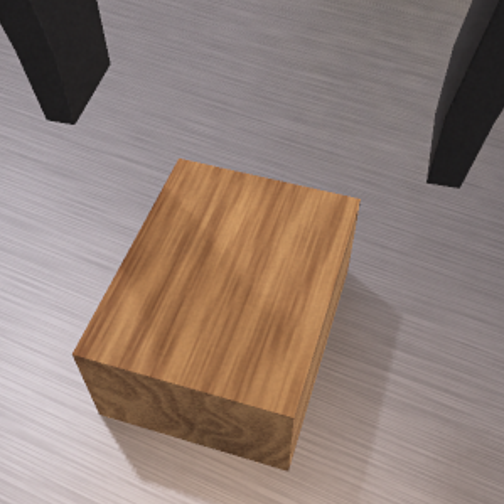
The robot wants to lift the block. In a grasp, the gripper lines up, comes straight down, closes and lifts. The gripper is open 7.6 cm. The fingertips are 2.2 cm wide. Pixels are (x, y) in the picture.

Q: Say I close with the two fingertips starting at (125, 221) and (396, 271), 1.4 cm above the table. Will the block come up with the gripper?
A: Yes
